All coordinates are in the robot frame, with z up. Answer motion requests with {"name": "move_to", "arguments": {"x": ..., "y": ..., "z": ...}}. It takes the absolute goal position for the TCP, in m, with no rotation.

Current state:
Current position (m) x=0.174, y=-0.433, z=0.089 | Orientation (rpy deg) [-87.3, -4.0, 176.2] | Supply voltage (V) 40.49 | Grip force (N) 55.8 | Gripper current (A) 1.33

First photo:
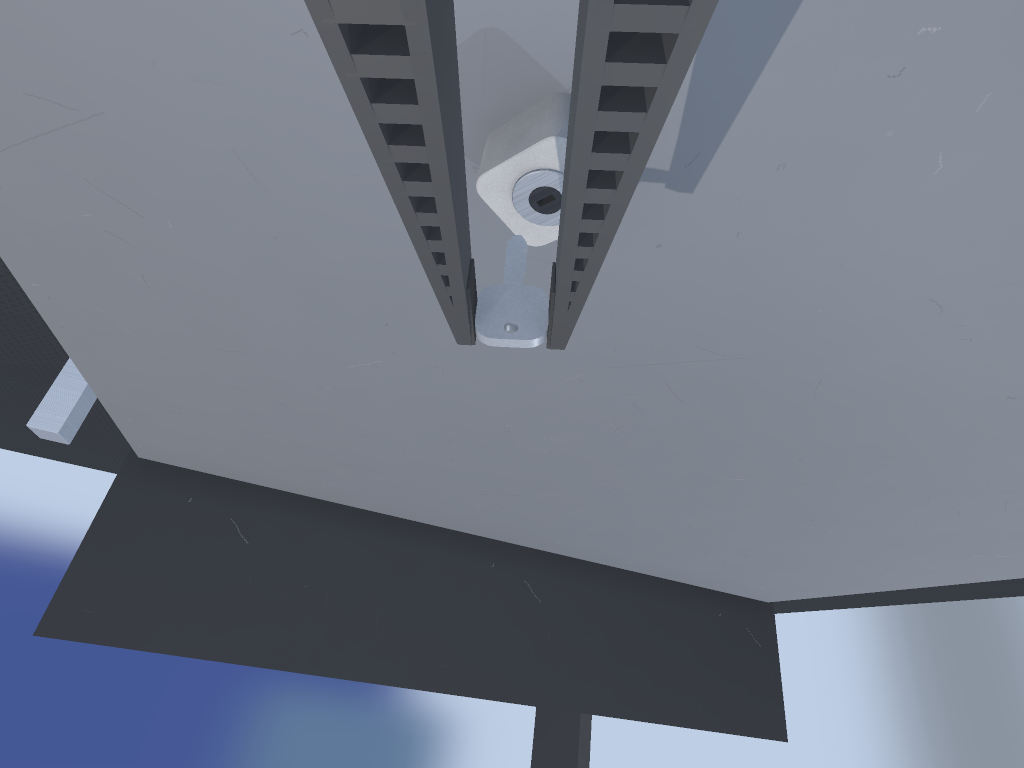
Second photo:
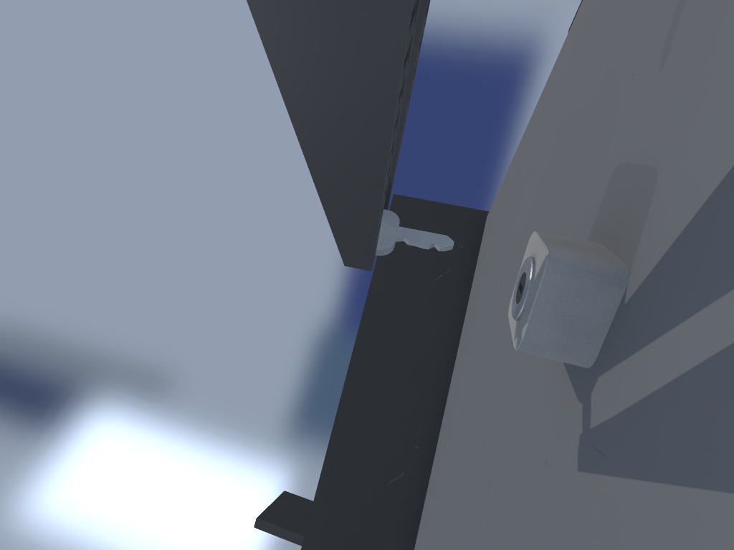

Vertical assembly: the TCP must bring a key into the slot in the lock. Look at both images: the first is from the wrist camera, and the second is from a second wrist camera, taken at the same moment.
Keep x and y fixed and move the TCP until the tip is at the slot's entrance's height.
{"name": "move_to", "arguments": {"x": 0.174, "y": -0.433, "z": 0.061}}
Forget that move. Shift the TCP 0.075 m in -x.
{"name": "move_to", "arguments": {"x": 0.099, "y": -0.433, "z": 0.089}}
